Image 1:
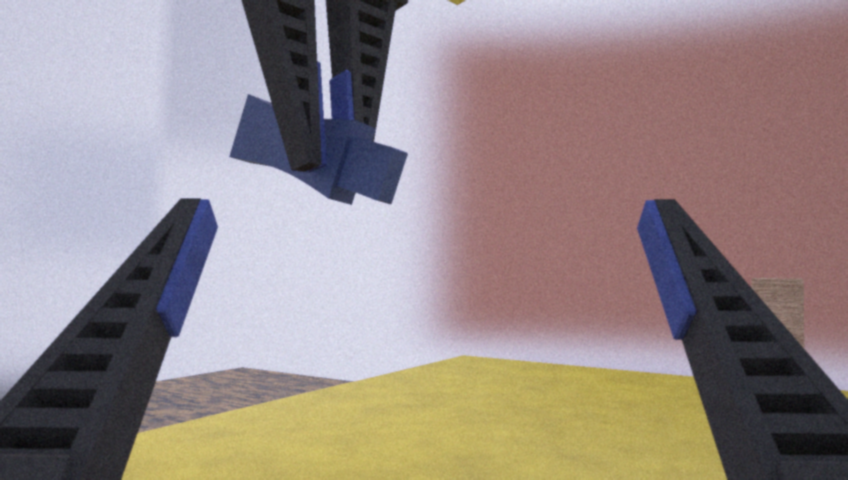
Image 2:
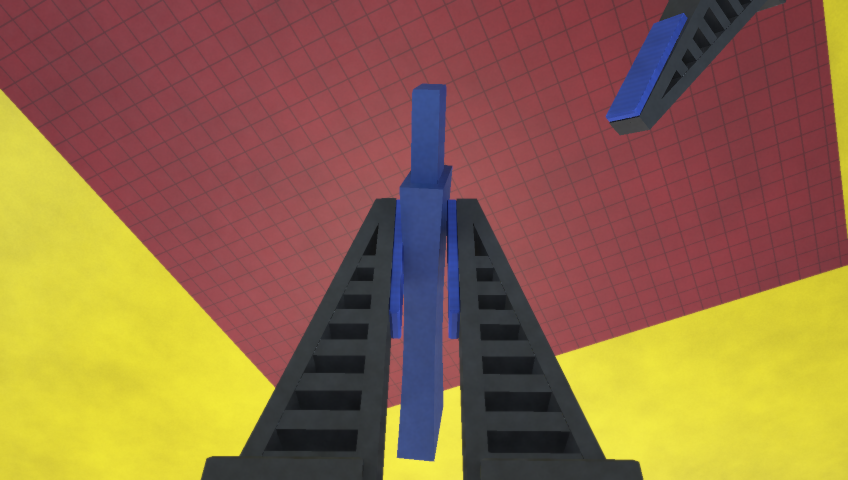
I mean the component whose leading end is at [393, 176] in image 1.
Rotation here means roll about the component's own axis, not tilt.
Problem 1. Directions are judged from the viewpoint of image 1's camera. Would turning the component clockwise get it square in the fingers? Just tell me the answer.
no
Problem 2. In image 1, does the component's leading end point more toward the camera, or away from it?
toward
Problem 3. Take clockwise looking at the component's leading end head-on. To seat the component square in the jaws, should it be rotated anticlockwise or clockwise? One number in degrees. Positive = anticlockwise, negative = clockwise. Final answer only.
6
